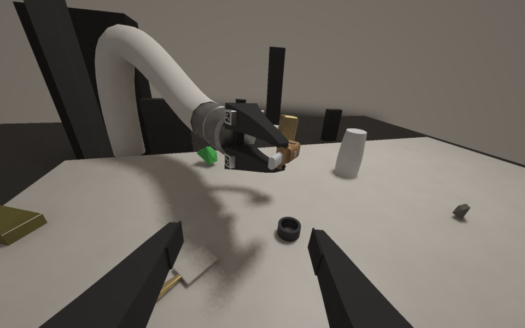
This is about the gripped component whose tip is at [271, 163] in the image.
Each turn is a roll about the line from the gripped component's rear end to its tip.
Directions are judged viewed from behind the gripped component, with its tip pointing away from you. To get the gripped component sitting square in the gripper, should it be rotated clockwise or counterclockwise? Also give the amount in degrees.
1 deg clockwise
